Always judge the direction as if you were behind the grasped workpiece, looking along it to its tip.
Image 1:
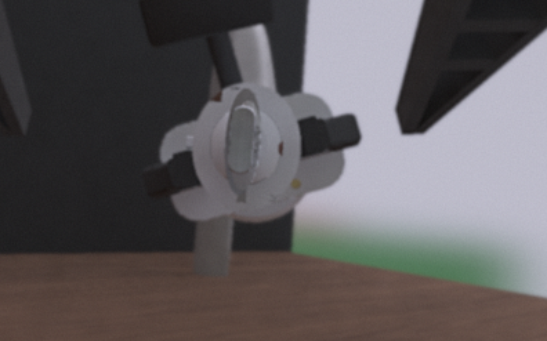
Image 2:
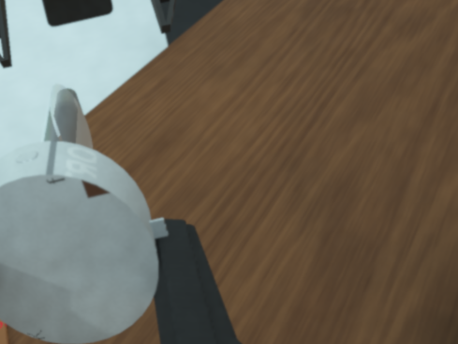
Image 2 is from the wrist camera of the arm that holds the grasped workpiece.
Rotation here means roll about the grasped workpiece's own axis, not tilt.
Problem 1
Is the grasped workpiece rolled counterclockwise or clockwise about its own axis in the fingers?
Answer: counterclockwise
